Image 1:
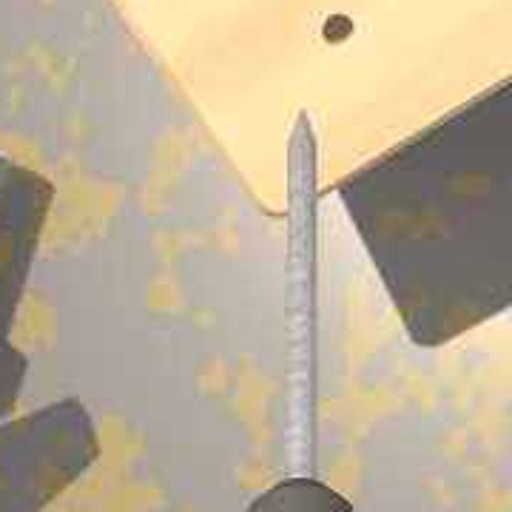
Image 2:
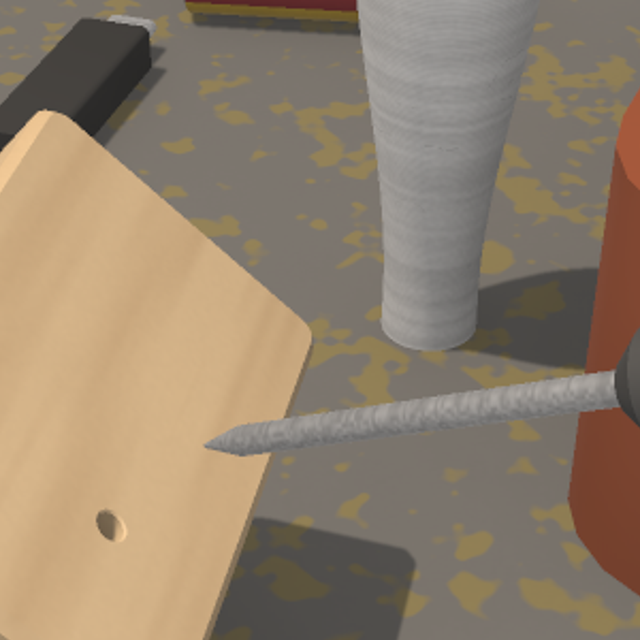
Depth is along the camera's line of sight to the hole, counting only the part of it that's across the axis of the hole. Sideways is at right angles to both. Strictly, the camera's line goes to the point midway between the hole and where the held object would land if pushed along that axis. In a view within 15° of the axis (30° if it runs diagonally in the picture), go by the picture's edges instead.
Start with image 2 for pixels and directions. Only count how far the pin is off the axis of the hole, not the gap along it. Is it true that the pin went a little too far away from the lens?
No
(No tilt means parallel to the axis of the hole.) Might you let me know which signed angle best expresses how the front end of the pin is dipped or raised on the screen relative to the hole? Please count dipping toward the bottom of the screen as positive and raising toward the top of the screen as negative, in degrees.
-22.4°
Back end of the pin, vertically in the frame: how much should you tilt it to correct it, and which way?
22.4°, up
